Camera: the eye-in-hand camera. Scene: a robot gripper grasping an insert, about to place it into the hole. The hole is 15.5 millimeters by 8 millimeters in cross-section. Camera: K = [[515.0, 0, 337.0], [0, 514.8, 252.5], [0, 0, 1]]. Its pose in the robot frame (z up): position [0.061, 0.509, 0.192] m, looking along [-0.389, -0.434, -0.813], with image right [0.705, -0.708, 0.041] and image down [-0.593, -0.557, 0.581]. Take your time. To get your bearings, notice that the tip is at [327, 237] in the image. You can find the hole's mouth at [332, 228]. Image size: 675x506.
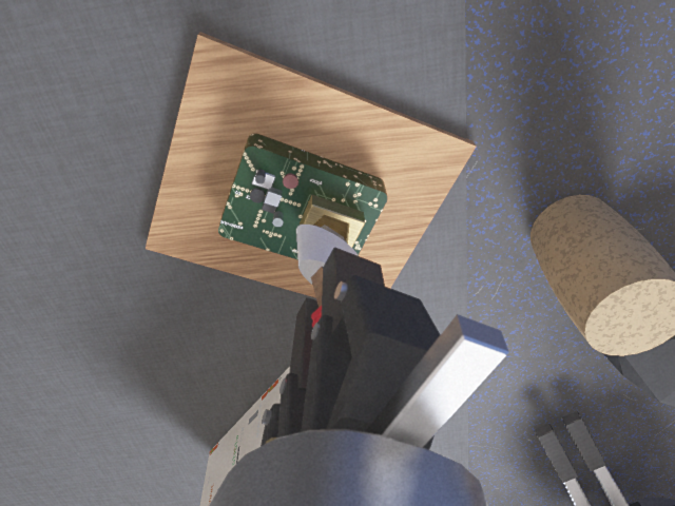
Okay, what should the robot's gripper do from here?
Tilt the insert's rear end 3 degrees to the left, pivoting on its tip. Turn it 18 degrees anticlockwise, as seen from its rear end. Shift the insert 1.8 mm to the right and 3.7 mm nearer to the camera. Then guide it straight in.

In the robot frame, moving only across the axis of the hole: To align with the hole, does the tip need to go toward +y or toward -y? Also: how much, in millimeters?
+y, 1.5 mm

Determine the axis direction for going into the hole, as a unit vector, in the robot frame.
[0.00, 0.00, -1.00]

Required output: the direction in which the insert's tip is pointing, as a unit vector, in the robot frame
[-0.04, 0.04, -1.00]
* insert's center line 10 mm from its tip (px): [330, 251]
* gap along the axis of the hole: 0.5 mm
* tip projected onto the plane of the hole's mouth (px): [327, 236]
